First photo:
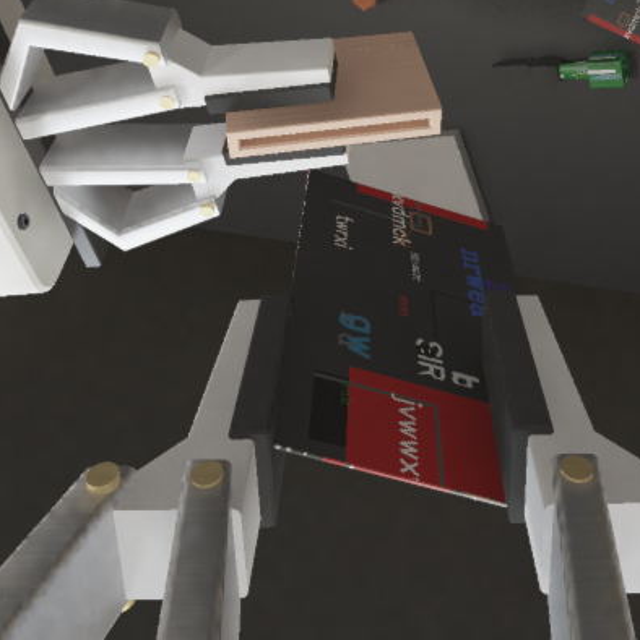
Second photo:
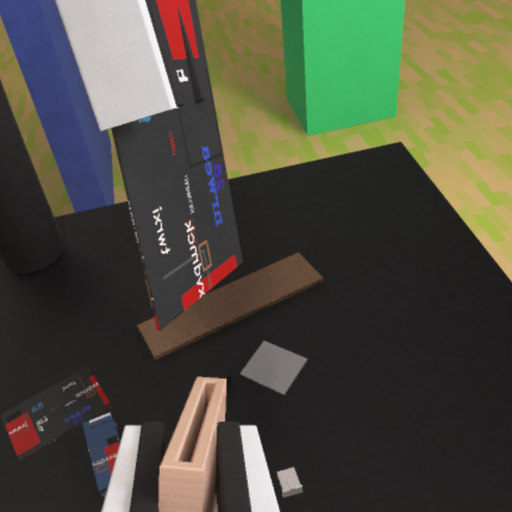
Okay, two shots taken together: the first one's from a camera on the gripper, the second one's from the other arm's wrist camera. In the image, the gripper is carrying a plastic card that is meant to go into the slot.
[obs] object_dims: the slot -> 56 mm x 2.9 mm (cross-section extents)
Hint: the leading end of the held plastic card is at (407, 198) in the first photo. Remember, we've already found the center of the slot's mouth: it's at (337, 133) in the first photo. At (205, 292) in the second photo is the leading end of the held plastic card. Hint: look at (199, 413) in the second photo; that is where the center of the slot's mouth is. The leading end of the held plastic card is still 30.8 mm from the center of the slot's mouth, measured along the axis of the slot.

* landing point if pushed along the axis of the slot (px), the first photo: (386, 125)

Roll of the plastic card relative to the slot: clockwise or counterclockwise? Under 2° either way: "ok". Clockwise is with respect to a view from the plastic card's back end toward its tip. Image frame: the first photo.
clockwise

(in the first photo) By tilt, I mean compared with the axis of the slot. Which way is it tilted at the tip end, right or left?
right

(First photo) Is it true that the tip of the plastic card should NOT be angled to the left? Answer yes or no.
no
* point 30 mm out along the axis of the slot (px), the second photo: (202, 305)
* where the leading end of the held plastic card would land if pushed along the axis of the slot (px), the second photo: (202, 395)
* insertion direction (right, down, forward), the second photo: [-0.03, 0.99, 0.13]
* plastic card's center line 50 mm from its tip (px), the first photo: (415, 332)

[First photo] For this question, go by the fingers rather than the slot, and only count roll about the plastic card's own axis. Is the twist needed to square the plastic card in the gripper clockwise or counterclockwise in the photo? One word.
counterclockwise

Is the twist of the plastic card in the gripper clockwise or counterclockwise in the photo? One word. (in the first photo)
clockwise
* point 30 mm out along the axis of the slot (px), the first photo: (352, 205)
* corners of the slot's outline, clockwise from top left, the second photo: (205, 380), (214, 381), (190, 461), (177, 459)

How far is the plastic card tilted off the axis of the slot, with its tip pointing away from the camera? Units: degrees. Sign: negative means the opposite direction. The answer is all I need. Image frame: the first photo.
13

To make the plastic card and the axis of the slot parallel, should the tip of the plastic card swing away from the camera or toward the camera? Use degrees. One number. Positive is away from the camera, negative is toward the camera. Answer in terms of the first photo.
-13
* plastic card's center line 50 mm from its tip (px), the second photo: (170, 117)

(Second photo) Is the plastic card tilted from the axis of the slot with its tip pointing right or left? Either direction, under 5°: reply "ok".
right

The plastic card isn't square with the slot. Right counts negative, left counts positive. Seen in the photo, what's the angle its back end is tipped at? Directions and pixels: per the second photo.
12°
